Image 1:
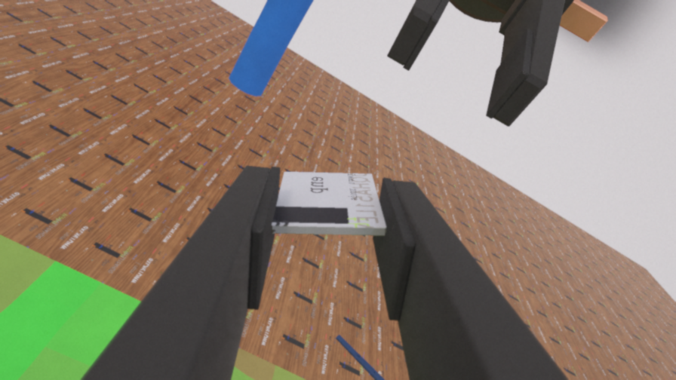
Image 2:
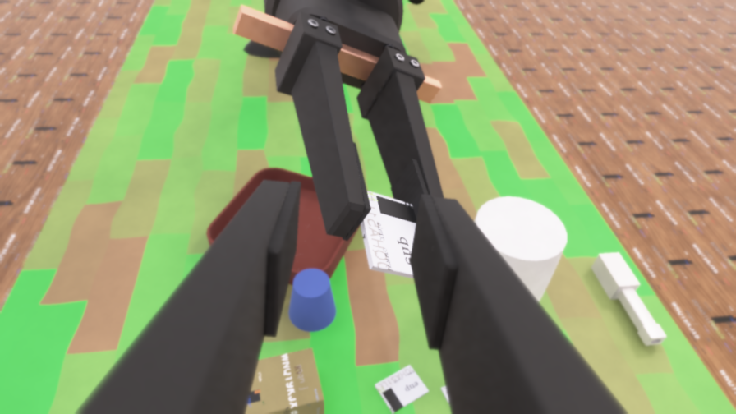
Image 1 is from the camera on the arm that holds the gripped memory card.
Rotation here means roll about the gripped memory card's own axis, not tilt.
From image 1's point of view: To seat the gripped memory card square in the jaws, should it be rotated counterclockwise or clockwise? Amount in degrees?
clockwise, 4.6°
